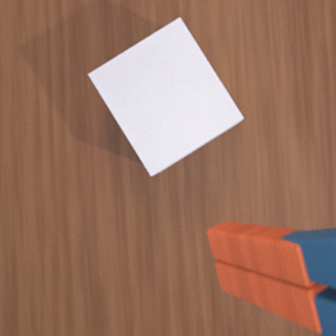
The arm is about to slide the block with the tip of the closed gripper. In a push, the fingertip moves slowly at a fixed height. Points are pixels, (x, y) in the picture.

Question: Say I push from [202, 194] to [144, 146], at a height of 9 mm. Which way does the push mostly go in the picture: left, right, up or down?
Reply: left

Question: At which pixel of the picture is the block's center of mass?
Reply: [170, 100]

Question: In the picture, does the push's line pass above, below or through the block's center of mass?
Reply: Below it

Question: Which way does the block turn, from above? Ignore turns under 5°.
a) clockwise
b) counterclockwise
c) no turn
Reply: a
